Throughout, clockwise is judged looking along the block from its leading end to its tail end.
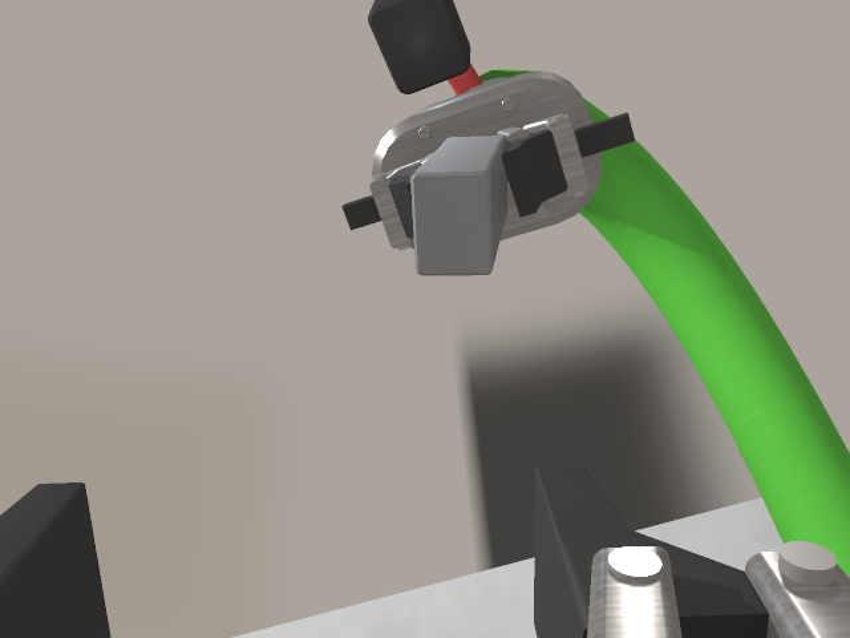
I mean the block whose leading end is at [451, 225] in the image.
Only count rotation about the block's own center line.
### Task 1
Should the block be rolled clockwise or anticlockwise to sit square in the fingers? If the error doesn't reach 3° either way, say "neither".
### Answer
Anticlockwise
